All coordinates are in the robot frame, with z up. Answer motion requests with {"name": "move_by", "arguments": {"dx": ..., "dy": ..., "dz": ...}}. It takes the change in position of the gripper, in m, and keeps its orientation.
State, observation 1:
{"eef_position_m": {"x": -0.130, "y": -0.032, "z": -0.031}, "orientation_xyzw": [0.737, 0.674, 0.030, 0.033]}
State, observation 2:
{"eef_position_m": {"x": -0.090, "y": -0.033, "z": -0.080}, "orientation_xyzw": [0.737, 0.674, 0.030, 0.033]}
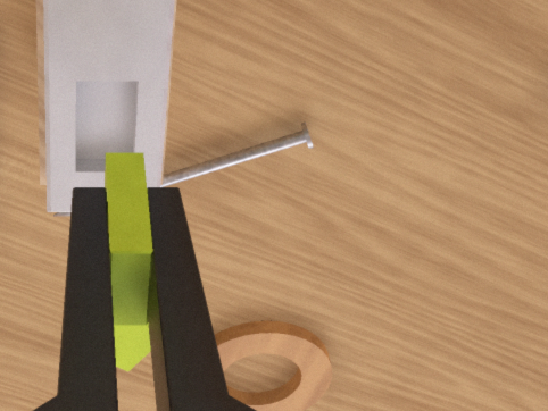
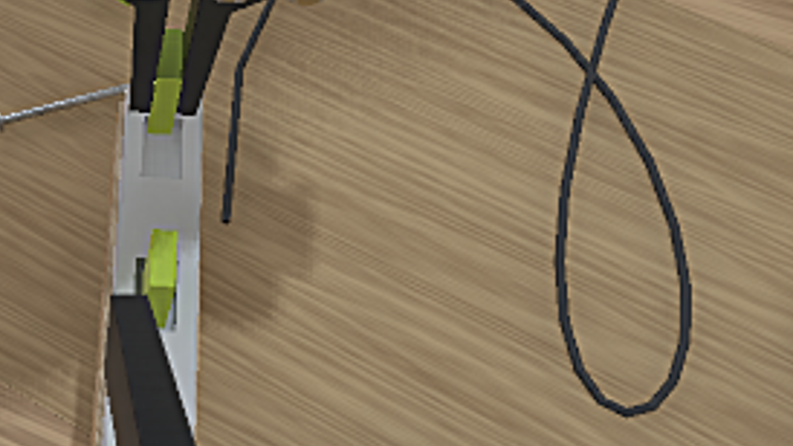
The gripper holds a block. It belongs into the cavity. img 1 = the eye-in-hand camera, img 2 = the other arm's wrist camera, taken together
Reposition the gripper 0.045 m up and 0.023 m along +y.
{"name": "move_by", "arguments": {"dx": 0.000, "dy": 0.023, "dz": 0.045}}
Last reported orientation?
[0.737, 0.674, 0.030, 0.033]
